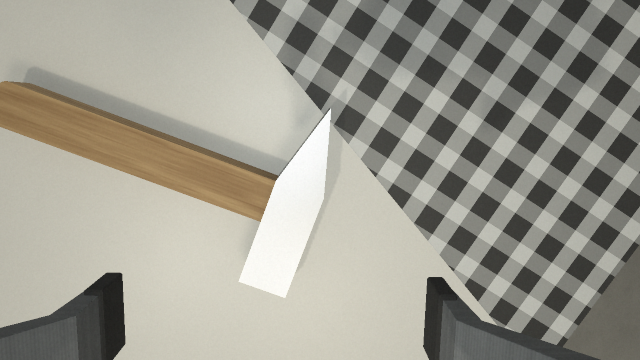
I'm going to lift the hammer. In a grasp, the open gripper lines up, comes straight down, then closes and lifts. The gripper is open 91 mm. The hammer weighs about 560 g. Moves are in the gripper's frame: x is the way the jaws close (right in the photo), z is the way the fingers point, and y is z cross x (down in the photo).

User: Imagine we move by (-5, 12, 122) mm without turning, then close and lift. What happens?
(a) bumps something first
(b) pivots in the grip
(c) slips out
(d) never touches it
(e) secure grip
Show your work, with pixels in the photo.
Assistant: Open fingertips: (201, 237) and (363, 239)
Their height above the table: 24 mm
Way in: clear.
The fingers overlap it by 4 mm from their tips.
Width at the pads: 36 mm
Once gripped, the pads press on it head-on.
Weight: about 560 g
Center of mass: (277, 208), 15 mm horizontally from the middle of where it's gripped
The pads can hold that.
Answer: e

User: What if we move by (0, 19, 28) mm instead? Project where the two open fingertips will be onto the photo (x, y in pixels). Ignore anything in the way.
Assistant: (157, 325) and (403, 328)

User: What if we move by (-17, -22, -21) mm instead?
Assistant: (19, 261) and (382, 267)
